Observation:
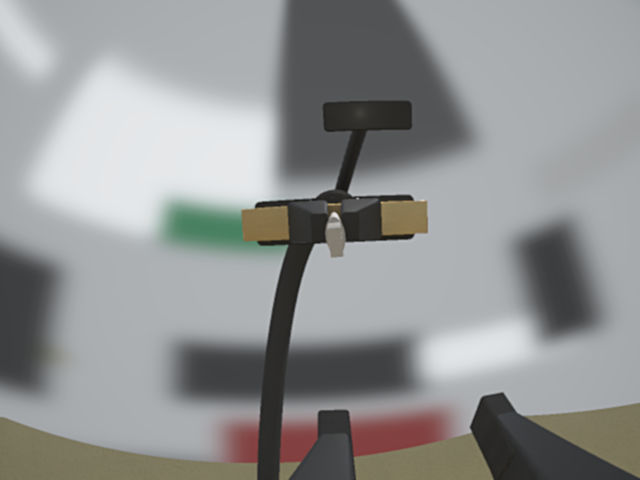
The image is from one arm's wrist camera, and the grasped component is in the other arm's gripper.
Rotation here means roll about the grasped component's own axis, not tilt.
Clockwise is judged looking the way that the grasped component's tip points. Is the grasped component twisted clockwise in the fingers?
yes

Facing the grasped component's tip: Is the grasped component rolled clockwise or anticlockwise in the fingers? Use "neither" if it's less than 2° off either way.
anticlockwise

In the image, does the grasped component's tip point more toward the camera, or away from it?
toward
